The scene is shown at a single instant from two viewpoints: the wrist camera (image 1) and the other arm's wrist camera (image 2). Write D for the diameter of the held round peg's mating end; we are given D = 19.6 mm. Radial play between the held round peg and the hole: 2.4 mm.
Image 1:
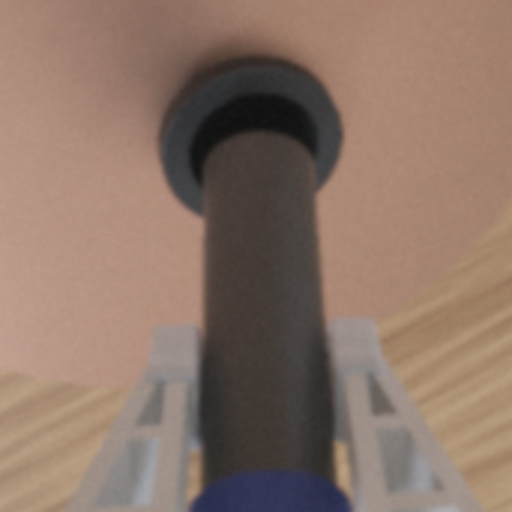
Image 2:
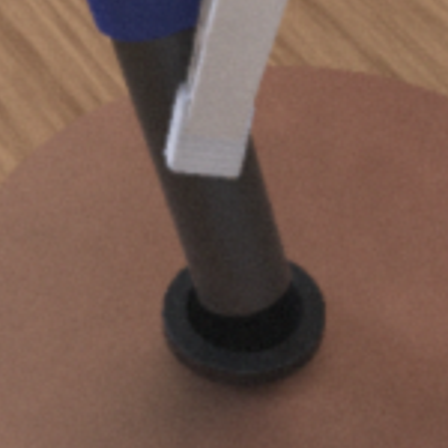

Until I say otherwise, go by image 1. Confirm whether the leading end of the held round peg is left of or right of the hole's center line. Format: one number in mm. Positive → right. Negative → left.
0

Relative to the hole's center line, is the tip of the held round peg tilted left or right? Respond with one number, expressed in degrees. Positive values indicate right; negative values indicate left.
16

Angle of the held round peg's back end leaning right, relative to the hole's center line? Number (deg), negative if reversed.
-16

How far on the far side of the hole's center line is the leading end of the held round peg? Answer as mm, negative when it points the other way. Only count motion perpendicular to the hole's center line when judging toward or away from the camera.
0

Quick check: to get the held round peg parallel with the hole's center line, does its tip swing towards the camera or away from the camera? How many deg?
9 deg away

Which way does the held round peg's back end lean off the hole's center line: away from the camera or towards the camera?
Away
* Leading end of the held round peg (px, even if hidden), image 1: x=259, y=163
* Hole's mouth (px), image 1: x=254, y=150
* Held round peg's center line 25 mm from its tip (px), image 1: x=262, y=274
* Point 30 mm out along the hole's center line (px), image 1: x=297, y=248
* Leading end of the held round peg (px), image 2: x=246, y=291
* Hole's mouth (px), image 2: x=244, y=307
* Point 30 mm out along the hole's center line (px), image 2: x=247, y=206
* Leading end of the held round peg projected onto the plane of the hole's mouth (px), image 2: x=246, y=305
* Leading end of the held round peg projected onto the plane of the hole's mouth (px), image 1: x=253, y=149
